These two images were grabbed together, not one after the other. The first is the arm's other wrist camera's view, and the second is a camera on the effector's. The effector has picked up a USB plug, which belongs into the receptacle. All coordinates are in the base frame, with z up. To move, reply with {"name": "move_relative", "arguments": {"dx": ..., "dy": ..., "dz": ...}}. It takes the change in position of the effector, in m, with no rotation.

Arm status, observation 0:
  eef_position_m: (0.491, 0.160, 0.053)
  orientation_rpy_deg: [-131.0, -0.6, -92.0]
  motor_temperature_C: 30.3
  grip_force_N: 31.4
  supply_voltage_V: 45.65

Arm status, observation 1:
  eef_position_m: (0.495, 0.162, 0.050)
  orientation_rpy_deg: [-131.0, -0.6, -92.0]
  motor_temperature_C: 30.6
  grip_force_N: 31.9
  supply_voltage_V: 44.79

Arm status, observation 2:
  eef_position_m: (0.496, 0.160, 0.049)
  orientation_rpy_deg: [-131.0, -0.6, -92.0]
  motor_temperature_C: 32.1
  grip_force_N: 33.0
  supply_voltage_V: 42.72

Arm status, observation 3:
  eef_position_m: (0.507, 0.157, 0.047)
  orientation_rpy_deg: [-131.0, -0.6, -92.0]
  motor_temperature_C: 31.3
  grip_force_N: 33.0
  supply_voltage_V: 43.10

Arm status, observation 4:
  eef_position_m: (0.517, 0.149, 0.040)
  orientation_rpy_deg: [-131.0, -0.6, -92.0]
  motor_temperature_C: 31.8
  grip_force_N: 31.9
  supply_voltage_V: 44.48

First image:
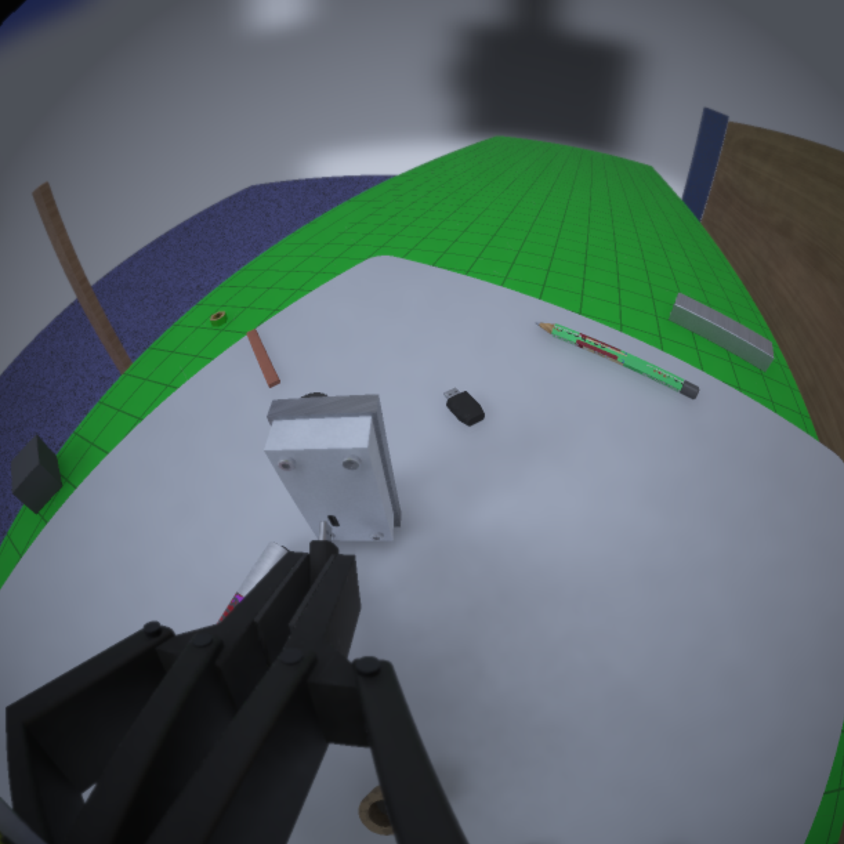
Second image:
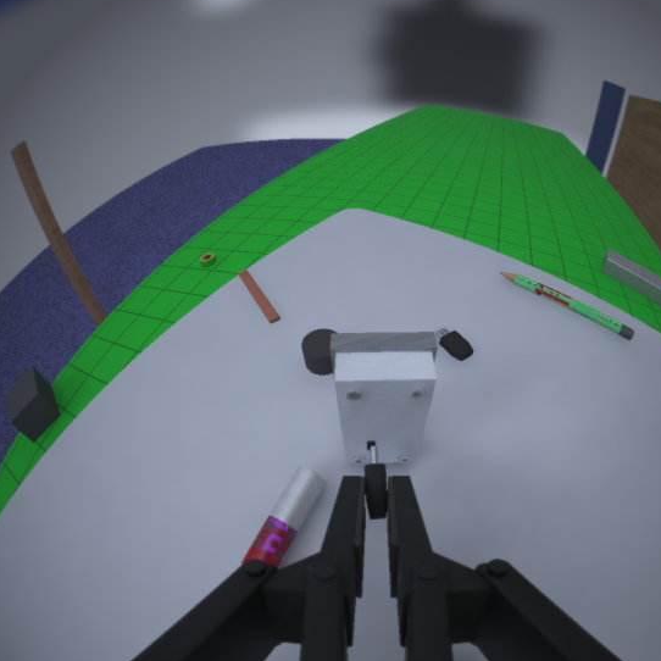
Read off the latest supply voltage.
44.48 V
